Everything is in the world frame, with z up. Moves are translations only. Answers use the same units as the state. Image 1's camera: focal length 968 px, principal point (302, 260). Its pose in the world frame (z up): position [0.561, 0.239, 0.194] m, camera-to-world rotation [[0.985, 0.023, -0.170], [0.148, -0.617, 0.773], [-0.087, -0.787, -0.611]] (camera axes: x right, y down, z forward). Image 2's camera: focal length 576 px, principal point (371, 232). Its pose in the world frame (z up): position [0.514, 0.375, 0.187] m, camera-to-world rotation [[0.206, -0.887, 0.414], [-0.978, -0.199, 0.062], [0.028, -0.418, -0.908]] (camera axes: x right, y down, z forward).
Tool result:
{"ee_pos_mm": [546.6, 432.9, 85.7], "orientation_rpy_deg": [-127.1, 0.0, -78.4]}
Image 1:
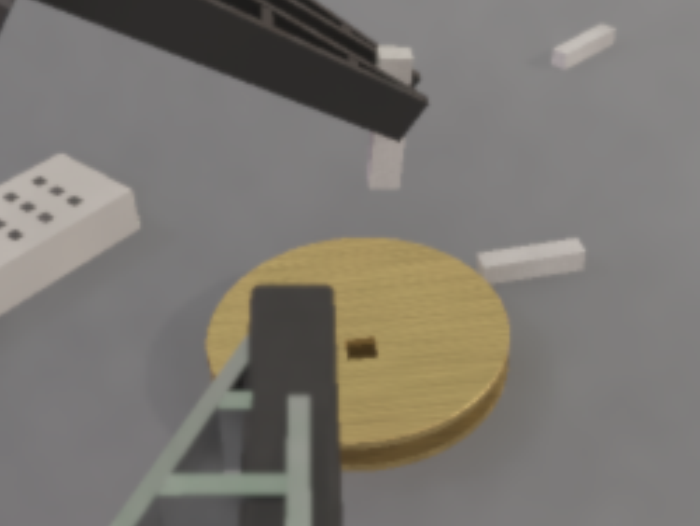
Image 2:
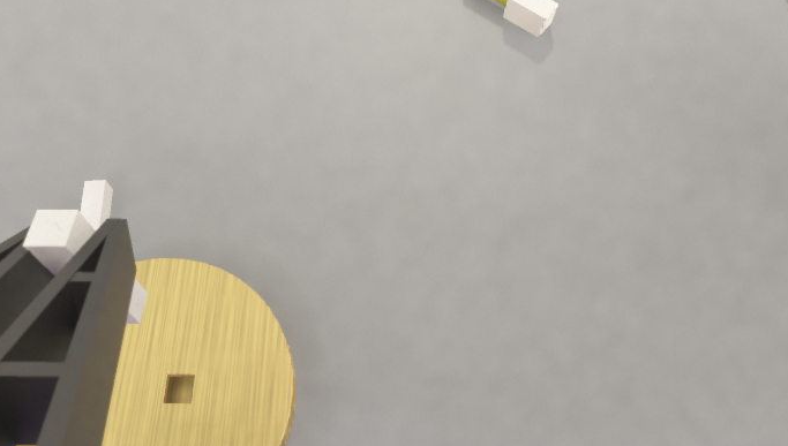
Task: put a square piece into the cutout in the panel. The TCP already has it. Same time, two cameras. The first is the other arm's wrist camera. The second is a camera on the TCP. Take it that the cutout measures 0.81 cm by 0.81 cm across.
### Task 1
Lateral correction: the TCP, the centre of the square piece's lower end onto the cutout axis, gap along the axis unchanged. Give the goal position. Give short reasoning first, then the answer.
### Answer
Now at [546.6, 432.9, 85.7]
Move by [-8.1, 1.8, 0.0]
x: 546.6 - 8.1 = 538.5
y: 432.9 + 1.8 = 434.7
z: 85.7 + 0.0 = 85.7
So: [538.5, 434.7, 85.7]
